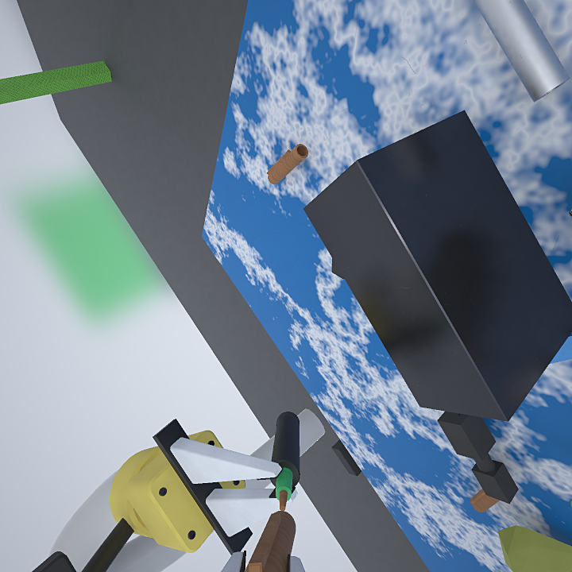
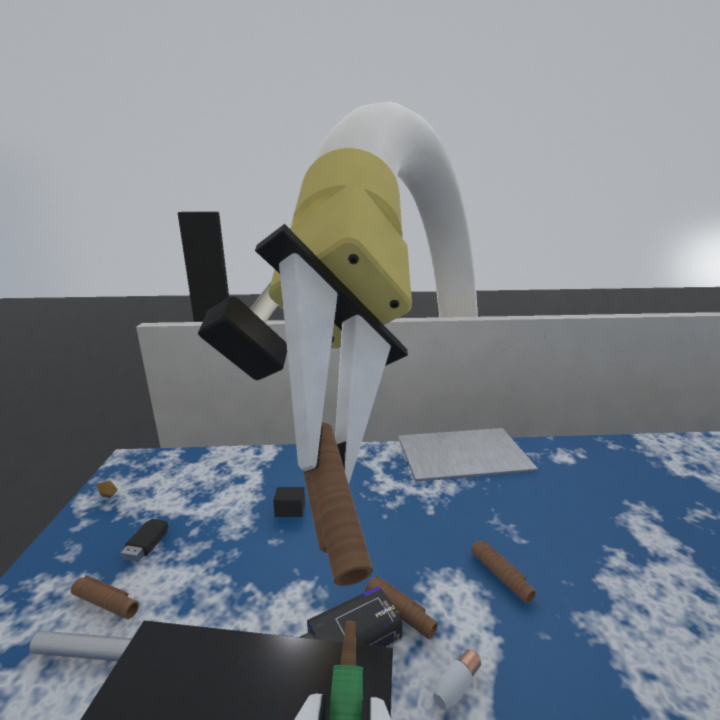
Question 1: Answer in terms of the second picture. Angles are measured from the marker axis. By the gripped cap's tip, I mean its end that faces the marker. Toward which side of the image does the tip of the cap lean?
Right
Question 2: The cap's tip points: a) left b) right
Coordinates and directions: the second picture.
b
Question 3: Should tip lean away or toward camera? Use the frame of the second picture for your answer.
away
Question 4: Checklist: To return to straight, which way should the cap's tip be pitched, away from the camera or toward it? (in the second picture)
The tip should be pitched 8.1° away from the camera.
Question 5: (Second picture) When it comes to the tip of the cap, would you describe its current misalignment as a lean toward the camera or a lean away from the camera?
Toward
